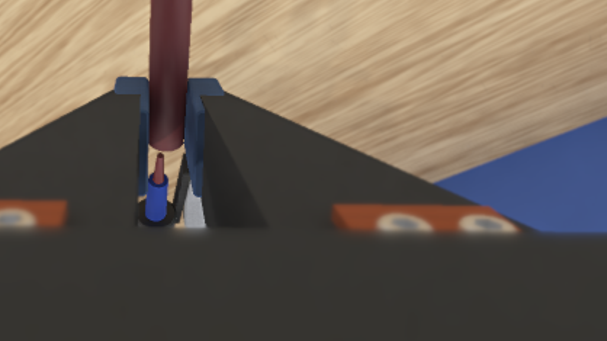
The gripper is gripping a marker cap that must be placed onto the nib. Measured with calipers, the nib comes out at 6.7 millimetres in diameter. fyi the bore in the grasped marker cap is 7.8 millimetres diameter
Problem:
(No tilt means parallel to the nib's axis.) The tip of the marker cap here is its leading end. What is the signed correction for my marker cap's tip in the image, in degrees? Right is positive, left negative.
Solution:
-2°
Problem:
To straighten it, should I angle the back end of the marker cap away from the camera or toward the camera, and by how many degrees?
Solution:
Toward the camera, 9 degrees
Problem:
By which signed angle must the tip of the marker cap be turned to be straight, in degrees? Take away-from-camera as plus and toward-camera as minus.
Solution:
+9°
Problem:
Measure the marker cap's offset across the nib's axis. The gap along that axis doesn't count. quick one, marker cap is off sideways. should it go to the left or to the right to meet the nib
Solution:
to the left
